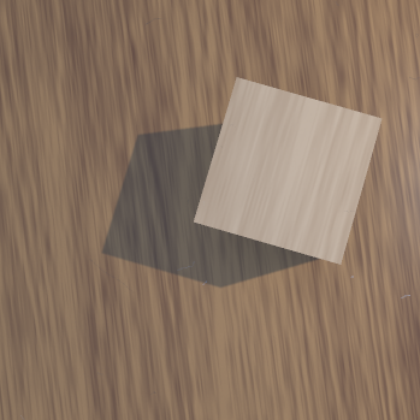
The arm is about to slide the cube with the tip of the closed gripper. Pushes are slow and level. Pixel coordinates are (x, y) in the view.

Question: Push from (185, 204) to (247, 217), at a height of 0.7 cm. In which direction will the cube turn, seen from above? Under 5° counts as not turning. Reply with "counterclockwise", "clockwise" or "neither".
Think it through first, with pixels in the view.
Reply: In the view, it goes mostly right.
The center of mass is at (288, 180). Projected to the push's height, it's at (288, 186).
The push's line passes below the center of mass.
Pushing right, below the center of mass, turns it counterclockwise.
Answer: counterclockwise
